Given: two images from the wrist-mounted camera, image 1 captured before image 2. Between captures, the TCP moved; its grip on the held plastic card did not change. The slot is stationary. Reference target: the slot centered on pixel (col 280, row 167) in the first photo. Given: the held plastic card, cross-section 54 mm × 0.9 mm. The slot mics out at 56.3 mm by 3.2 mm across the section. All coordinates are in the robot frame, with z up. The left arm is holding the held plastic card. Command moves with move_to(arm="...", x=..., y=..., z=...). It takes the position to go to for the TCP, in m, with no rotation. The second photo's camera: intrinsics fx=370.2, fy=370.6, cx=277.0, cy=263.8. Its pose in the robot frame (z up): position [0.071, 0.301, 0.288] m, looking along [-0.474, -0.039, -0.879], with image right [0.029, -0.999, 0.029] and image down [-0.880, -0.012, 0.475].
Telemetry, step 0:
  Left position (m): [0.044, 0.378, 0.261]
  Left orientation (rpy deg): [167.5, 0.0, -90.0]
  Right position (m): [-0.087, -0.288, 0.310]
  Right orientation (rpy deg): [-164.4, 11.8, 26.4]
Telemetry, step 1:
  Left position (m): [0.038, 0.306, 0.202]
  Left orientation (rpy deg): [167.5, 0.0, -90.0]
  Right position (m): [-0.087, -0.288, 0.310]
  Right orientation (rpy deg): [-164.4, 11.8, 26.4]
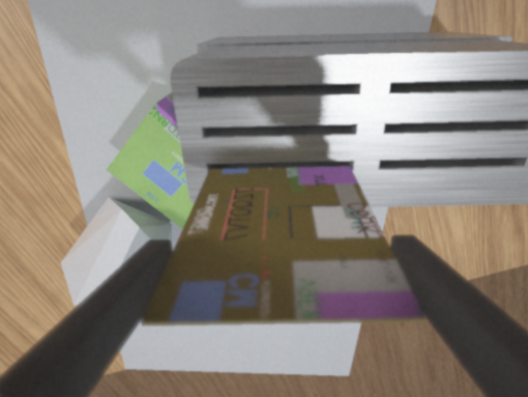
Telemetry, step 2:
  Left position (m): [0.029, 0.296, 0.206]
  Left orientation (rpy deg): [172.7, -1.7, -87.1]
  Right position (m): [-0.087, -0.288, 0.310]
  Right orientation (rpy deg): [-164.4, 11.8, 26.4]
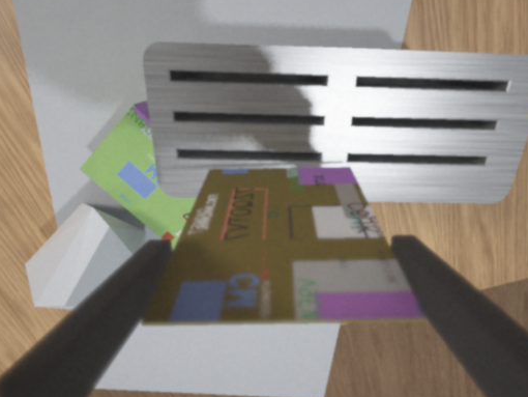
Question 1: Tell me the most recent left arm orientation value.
[172.7, -1.7, -87.1]
